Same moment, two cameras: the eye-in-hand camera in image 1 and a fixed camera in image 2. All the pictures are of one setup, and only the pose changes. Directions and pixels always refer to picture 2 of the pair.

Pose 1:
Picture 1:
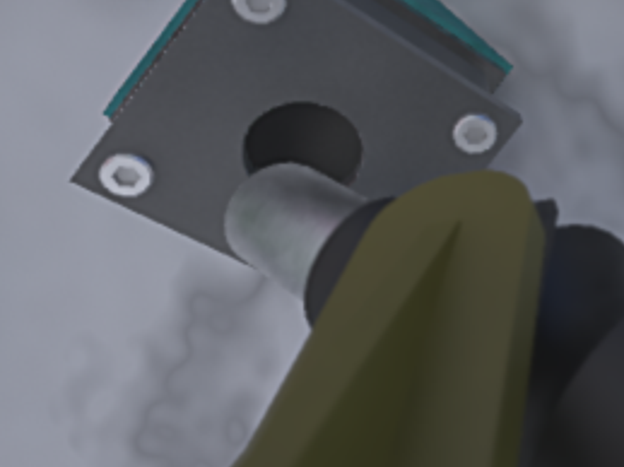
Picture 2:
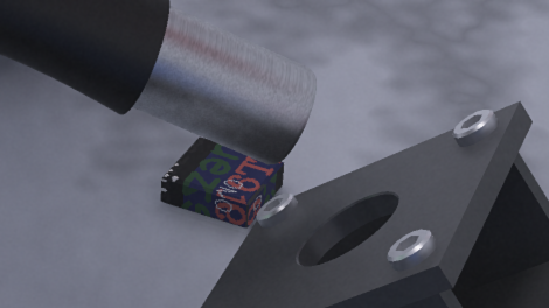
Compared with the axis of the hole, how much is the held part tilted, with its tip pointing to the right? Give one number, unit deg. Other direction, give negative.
31

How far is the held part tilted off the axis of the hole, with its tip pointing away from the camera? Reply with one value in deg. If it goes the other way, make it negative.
6

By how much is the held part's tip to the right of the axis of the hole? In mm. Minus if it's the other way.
2.2
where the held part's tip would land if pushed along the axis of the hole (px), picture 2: [358, 218]

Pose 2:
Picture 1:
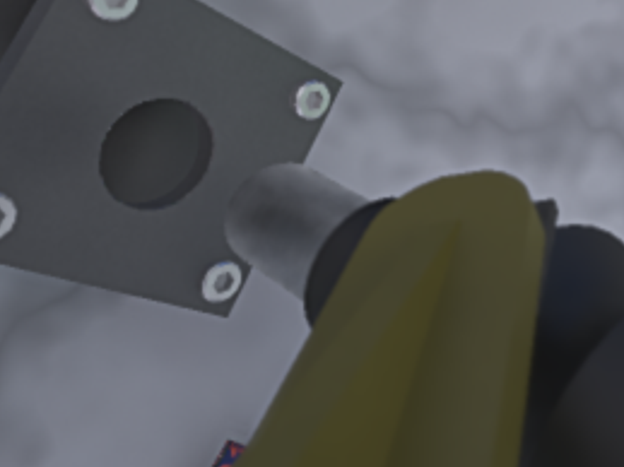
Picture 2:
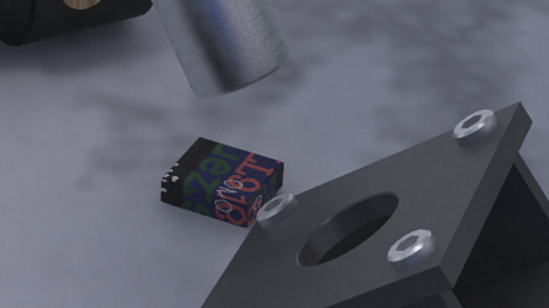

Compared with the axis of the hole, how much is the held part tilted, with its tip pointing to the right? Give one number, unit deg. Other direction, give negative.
-10

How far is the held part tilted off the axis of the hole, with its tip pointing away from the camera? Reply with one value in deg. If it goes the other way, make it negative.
-1

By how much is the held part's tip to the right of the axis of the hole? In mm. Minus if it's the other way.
-0.2
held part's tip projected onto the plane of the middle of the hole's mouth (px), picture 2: [343, 224]

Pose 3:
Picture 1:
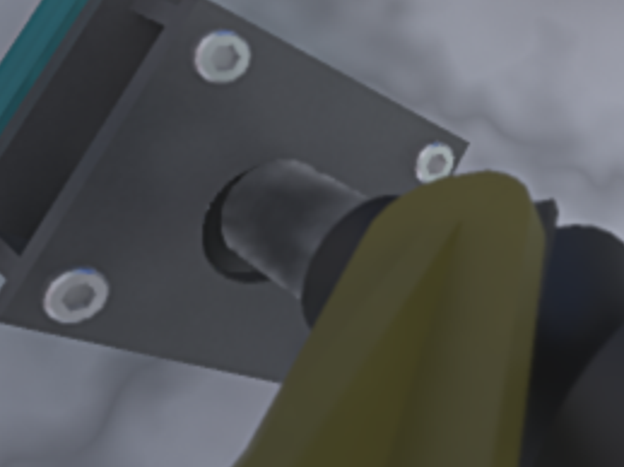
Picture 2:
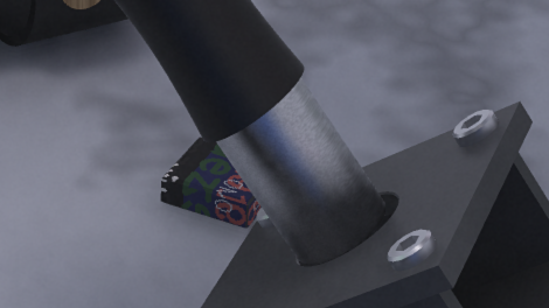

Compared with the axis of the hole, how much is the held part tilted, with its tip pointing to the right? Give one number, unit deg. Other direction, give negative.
0

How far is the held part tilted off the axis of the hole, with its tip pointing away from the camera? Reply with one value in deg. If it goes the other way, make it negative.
-1

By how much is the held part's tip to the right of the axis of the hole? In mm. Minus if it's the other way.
-0.9
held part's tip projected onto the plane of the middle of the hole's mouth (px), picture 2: [344, 235]

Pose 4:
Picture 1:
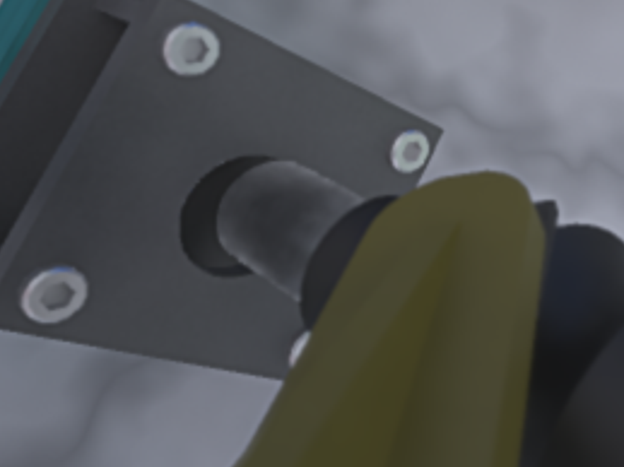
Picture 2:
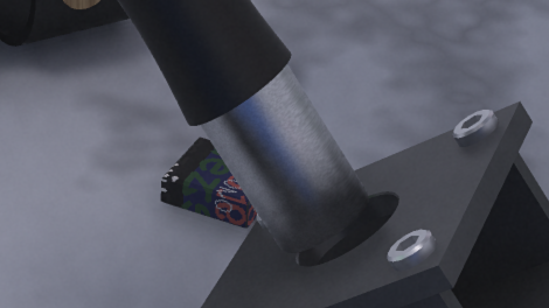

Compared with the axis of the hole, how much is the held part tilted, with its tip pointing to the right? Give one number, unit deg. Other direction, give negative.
-1

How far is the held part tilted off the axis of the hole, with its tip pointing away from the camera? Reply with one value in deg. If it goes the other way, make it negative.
-2

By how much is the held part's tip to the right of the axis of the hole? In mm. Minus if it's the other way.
-2.1
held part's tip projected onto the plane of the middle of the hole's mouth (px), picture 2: [335, 238]
